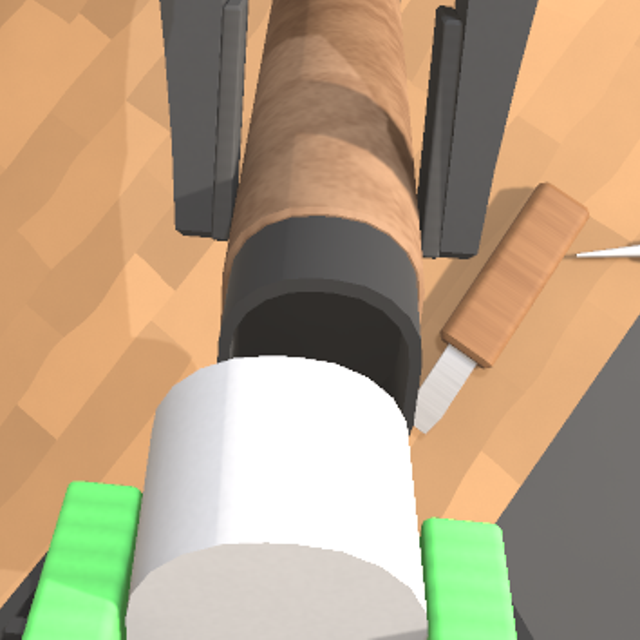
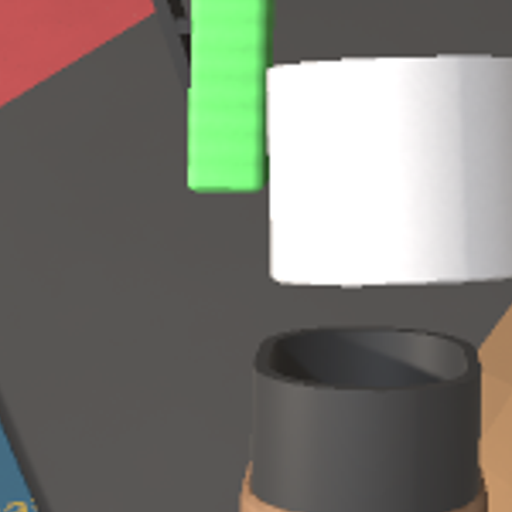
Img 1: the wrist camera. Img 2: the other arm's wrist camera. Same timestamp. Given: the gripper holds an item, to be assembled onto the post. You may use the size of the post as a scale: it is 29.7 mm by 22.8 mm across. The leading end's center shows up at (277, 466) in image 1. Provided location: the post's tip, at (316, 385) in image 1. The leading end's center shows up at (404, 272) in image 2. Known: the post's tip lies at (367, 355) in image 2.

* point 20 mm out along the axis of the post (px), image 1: (309, 526)
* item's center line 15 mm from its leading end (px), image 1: (275, 591)
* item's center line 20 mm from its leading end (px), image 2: (398, 84)
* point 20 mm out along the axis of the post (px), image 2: (372, 162)
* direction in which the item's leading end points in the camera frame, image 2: [0.03, 1.00, -0.07]
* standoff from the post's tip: 8 mm
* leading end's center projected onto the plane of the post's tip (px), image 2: (403, 346)
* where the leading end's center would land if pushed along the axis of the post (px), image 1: (281, 414)
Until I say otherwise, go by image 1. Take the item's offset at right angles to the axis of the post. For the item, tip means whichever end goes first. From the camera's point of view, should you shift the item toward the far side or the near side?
The near side
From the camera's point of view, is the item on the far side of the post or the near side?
The far side
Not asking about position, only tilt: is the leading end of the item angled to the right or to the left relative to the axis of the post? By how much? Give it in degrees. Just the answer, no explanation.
left, 3.1°
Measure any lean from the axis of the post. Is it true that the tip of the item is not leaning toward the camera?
No
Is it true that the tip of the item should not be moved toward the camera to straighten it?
Yes
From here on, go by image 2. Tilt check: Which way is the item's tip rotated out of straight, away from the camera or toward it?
The tip is rotated 5.4° toward the camera.
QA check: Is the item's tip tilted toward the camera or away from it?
The tip is tilted 5.4° toward the camera.
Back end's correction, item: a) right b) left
a
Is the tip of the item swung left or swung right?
It's swung right.
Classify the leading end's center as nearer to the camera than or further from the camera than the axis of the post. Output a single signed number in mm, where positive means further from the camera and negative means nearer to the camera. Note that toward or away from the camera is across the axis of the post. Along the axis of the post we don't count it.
5
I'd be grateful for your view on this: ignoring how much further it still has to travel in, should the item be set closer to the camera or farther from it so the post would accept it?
closer
